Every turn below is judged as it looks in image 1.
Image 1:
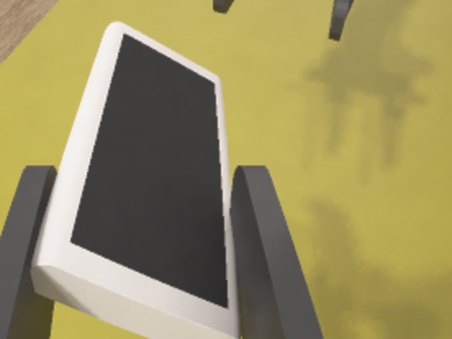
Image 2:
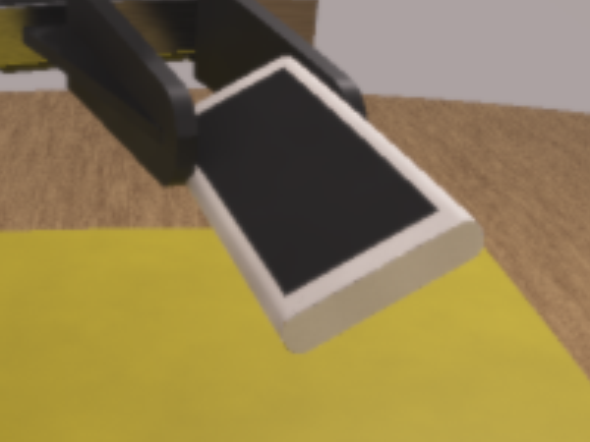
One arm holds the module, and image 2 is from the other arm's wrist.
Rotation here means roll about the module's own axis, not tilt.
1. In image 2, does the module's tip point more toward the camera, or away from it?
toward
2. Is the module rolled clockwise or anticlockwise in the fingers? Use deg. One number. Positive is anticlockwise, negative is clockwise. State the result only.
-30
